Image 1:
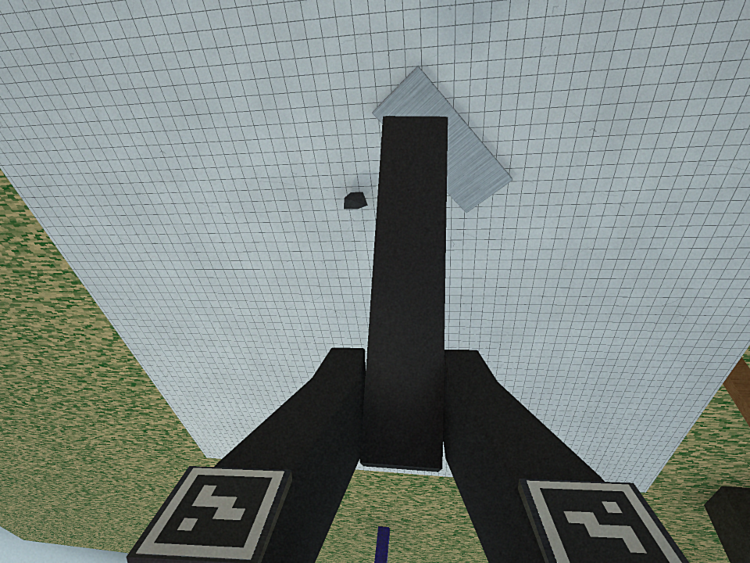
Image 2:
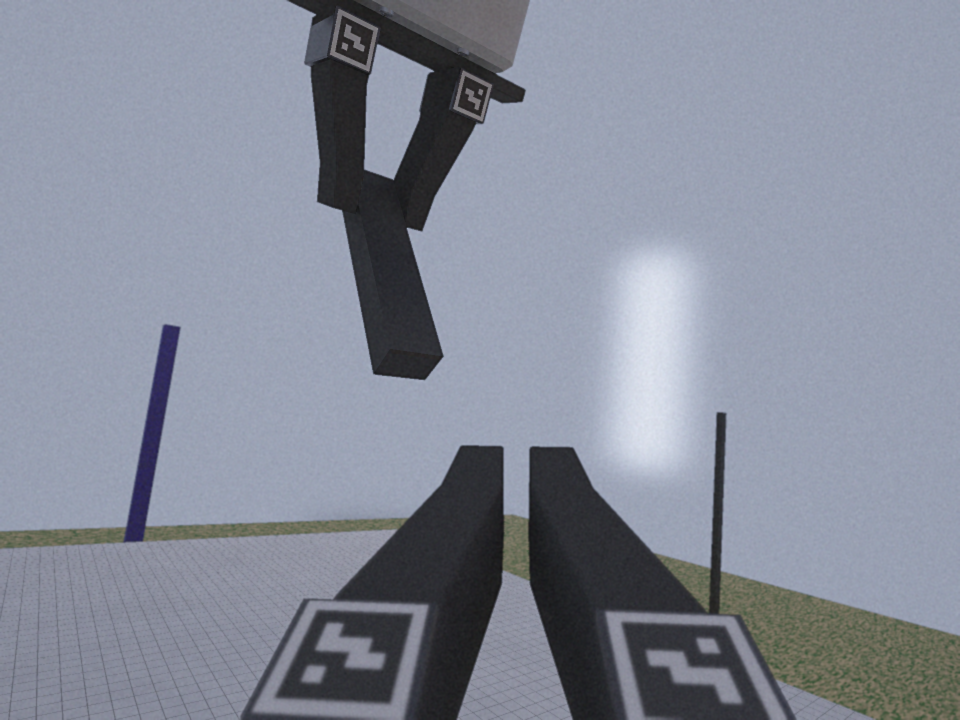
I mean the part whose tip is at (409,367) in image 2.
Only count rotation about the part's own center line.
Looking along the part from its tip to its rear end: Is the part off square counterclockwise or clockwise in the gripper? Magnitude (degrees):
0 degrees

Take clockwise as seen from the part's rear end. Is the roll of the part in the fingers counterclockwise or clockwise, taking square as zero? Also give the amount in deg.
0 degrees

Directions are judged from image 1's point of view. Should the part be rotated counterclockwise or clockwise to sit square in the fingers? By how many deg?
0 degrees
